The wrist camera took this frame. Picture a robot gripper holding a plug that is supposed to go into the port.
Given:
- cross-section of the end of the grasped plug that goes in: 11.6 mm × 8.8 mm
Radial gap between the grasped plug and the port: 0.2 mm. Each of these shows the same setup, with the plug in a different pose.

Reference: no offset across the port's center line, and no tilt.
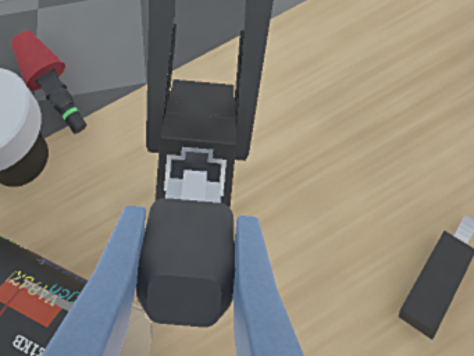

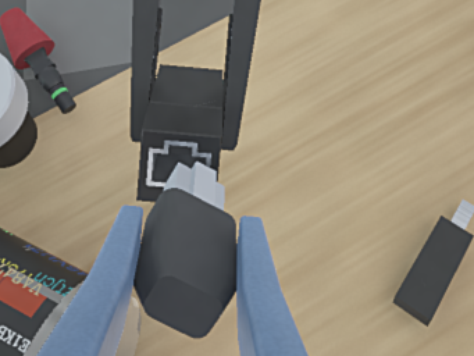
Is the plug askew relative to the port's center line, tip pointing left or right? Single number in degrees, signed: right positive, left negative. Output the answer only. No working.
0
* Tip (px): (194, 185)

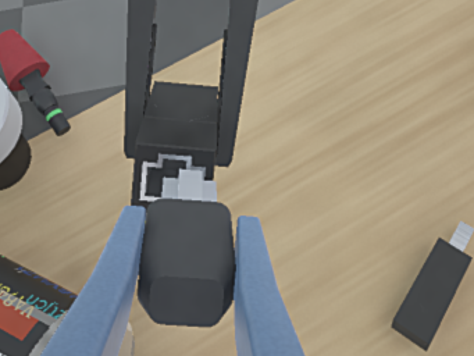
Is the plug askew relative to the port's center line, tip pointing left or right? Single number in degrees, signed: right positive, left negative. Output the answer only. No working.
-2
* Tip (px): (188, 192)

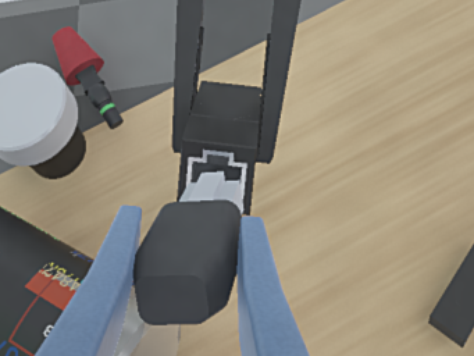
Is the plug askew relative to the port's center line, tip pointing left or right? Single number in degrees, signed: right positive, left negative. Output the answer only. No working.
6
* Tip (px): (216, 195)

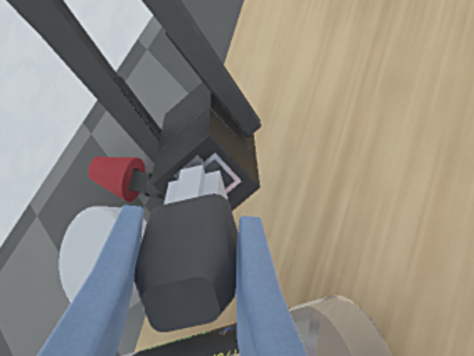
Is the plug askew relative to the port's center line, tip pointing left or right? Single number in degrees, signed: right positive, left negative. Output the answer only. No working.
2
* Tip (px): (198, 189)
